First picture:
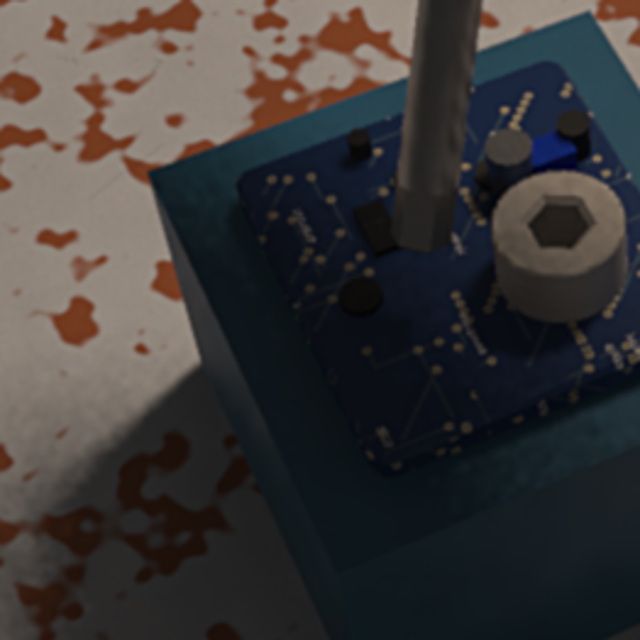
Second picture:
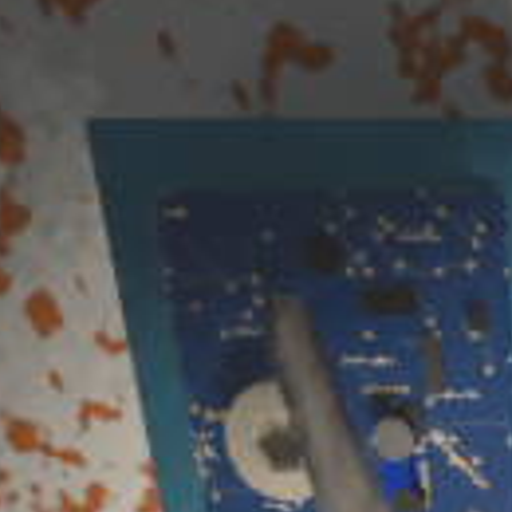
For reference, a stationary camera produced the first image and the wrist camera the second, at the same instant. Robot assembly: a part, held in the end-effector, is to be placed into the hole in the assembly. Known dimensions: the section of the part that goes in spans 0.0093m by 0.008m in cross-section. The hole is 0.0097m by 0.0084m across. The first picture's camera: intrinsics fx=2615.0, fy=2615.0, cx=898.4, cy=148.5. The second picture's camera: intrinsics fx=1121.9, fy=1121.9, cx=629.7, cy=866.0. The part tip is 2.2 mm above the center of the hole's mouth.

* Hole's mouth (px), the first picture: (558, 222)
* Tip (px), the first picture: (420, 241)
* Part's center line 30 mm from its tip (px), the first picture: (443, 58)
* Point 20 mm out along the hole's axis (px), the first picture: (550, 140)
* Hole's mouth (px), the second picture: (280, 442)
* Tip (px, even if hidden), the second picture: (285, 317)
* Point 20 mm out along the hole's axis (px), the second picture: (248, 461)
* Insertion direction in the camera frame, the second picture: [0.00, -0.49, 0.87]
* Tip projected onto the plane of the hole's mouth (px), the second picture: (288, 316)
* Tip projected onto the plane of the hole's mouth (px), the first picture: (421, 250)

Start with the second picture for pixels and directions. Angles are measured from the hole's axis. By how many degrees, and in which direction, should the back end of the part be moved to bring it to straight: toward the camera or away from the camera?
13.1°, away from the camera

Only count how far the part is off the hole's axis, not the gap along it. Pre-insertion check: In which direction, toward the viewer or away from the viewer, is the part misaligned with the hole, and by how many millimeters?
Toward the viewer, 11 mm

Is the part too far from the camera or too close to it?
Too close to the camera, by 11 mm.

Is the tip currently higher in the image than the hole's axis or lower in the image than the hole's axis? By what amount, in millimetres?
Higher, 18 mm

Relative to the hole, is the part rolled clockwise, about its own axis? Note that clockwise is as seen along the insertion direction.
Yes

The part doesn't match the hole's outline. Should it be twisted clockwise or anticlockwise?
anticlockwise

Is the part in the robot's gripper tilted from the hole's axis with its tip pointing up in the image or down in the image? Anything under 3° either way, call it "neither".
Up

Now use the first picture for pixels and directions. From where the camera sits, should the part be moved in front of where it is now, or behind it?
behind
